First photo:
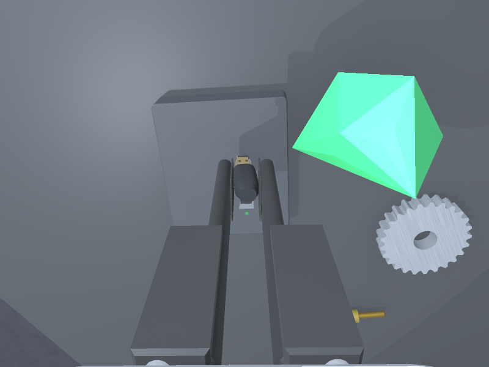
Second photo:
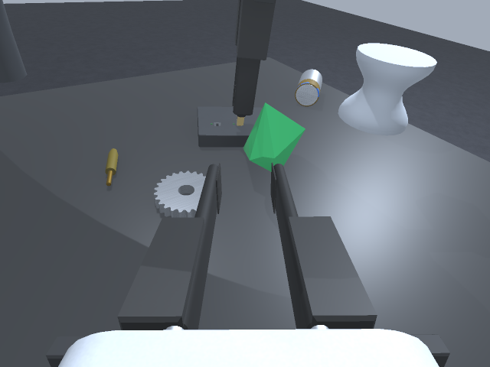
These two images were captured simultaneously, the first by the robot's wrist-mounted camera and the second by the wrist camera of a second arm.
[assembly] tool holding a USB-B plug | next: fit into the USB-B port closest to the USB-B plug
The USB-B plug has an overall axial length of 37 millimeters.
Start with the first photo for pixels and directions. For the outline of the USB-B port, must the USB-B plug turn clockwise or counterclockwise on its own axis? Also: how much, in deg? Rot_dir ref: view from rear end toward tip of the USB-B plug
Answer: counterclockwise, 3.5 degrees
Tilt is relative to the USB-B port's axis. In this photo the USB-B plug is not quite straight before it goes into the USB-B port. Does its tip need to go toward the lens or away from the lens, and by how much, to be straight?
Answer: Toward the lens, 2.7°
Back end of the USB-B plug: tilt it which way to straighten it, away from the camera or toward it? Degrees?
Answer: Away from the camera, 2.7°
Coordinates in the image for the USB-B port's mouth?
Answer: (242, 162)
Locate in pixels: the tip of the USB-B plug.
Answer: (242, 163)
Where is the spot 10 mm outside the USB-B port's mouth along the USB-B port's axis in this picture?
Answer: (241, 170)
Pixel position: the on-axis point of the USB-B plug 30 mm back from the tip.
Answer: (246, 188)
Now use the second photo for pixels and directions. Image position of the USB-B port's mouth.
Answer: (239, 124)
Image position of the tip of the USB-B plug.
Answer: (239, 123)
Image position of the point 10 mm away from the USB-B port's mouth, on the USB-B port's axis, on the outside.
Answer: (240, 116)
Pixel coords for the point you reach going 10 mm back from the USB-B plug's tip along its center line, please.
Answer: (240, 116)
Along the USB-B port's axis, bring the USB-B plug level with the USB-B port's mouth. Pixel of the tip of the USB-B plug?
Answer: (239, 124)
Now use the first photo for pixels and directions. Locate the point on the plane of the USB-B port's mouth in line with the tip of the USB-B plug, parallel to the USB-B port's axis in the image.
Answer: (242, 162)
